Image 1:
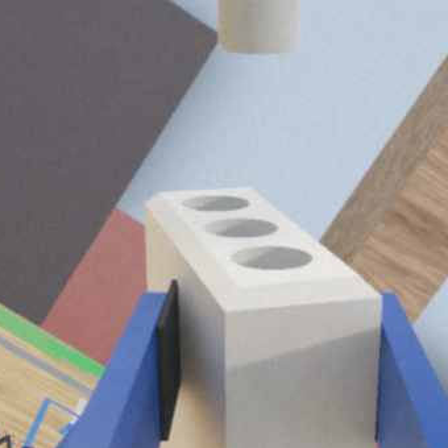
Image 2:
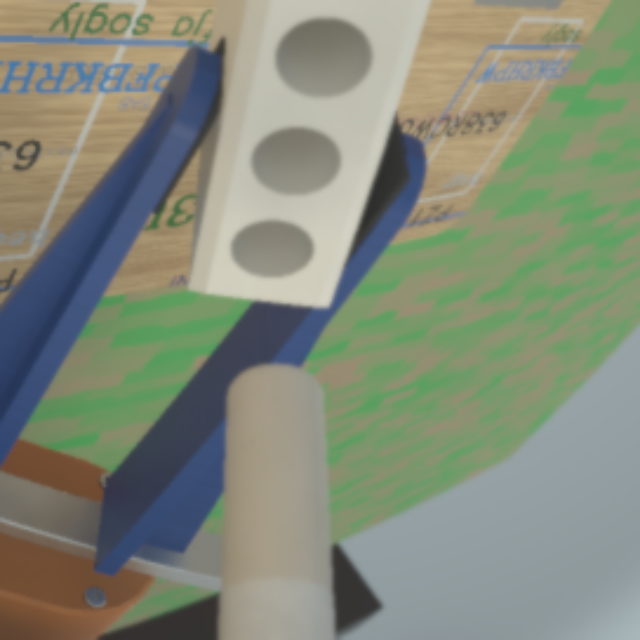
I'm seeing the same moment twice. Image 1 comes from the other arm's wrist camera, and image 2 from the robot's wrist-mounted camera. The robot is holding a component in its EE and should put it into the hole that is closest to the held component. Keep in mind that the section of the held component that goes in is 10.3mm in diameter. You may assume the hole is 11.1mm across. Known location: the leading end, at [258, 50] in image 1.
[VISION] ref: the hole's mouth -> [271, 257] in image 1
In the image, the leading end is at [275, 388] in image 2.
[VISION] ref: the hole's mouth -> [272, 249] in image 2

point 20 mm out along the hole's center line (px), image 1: [273, 105]
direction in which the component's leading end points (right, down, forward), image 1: [-0.02, 0.93, 0.36]

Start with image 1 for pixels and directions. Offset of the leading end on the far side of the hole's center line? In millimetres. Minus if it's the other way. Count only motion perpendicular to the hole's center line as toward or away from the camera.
4.3
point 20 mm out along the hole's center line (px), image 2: [272, 369]
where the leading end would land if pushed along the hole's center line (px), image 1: [256, 248]

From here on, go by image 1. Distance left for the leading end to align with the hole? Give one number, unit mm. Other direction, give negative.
-2.0

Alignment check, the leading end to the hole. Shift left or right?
right
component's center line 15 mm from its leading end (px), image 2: [276, 507]
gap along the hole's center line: 26.3 mm
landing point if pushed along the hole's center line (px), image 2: [273, 224]
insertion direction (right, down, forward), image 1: [-0.01, 0.94, 0.35]
